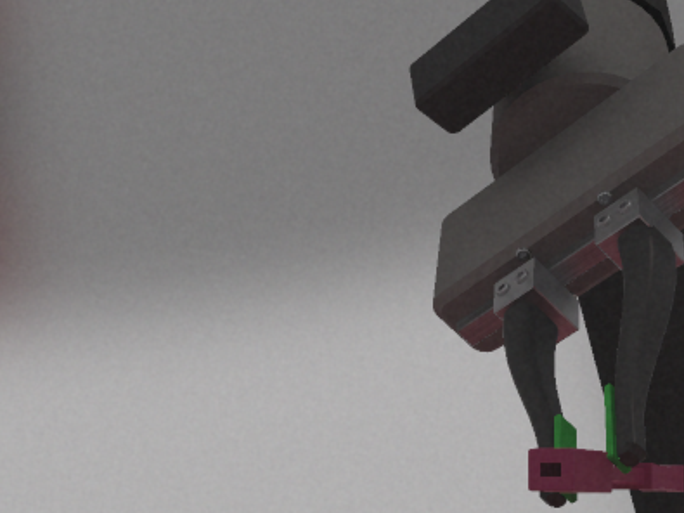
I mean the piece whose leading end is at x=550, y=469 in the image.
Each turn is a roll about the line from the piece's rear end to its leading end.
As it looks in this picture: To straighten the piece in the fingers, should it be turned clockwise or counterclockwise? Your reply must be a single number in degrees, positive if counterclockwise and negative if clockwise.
27
